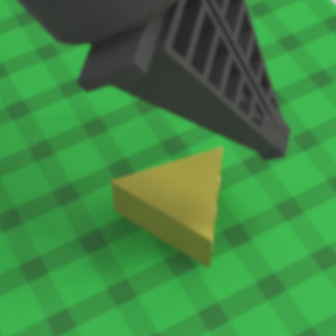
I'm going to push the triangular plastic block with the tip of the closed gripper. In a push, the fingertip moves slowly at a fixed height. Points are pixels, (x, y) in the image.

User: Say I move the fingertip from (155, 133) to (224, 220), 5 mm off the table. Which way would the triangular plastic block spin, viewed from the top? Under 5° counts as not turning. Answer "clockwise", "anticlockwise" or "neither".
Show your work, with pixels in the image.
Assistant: In the image, it goes mostly down.
The center of mass is at (181, 203). Projected to the push's height, it's at (181, 213).
The push's line passes right of the center of mass.
Pushing down, right of the center of mass, turns it clockwise.
Answer: clockwise
